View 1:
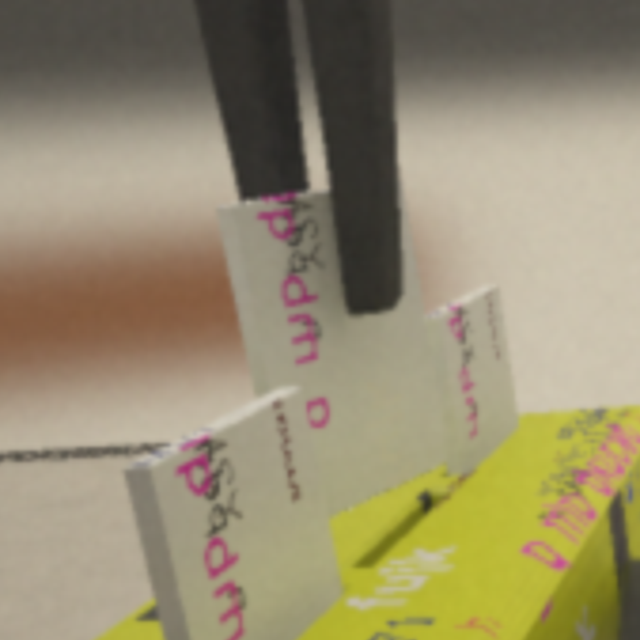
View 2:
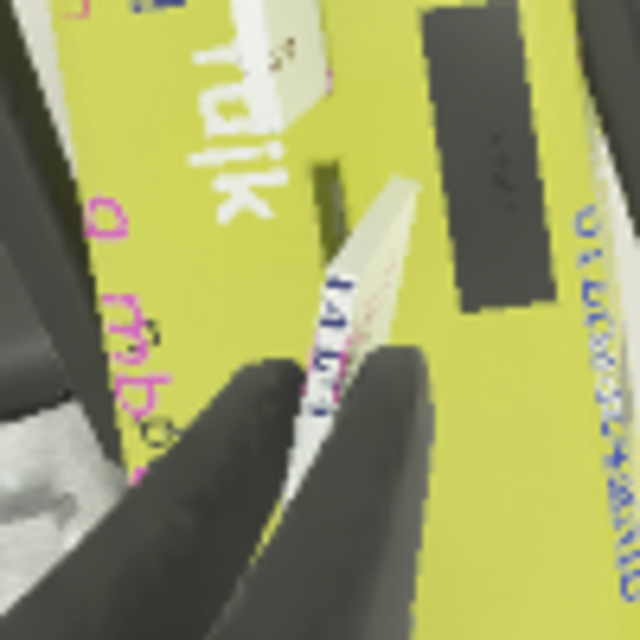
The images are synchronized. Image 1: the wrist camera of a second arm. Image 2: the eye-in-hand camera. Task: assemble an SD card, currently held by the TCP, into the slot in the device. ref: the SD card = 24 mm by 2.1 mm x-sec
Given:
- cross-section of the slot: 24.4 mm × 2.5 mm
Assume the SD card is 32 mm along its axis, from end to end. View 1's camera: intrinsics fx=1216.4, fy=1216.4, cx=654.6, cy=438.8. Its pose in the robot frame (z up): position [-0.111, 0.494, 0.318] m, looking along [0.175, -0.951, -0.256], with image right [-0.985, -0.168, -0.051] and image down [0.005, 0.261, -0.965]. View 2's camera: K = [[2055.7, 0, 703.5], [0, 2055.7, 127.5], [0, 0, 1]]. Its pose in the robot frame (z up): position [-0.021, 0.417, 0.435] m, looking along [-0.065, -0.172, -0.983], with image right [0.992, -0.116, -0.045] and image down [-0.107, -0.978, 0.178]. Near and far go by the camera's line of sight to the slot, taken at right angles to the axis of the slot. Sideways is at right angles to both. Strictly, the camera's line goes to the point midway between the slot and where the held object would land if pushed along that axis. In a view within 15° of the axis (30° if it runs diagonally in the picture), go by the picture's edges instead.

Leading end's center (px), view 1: (372, 495)
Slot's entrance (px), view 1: (402, 523)
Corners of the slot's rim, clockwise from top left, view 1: (344, 566), (430, 489), (450, 487), (368, 565)
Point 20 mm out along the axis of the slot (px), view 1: (368, 339)
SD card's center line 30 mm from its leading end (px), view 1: (319, 211)
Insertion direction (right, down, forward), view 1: [0.12, 0.96, 0.25]
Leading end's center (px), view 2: (377, 324)
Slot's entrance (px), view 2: (345, 312)
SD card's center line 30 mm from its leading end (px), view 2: (313, 444)
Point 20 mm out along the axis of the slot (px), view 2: (302, 383)
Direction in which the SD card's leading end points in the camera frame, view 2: [-0.02, -0.16, 0.99]
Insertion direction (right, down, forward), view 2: [-0.02, -0.16, 0.99]
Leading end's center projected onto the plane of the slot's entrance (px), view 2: (382, 314)
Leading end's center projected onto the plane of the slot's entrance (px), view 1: (378, 523)
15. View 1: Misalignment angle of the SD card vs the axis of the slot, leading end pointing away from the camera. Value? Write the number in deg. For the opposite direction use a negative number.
0
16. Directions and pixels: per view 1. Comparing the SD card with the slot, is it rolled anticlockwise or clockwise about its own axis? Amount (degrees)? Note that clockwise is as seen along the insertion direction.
Clockwise, 19°
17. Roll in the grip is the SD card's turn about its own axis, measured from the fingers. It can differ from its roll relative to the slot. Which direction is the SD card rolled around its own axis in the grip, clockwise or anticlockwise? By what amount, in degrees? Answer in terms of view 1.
Clockwise, 19°
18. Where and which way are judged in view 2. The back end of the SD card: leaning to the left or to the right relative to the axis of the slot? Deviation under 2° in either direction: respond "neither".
neither
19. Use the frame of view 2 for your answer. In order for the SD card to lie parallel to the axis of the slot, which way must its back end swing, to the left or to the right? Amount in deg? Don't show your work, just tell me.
0°
